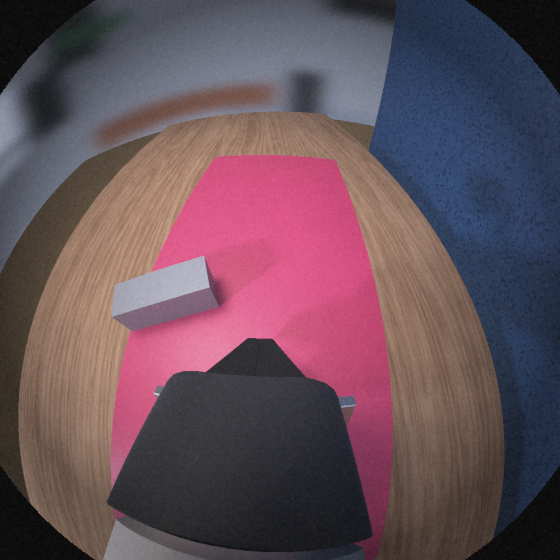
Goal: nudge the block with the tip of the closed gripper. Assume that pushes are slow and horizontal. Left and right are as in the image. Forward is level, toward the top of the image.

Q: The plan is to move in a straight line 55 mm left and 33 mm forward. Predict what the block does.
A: It slides, and turns counterclockwise by about 15° (seen from above).
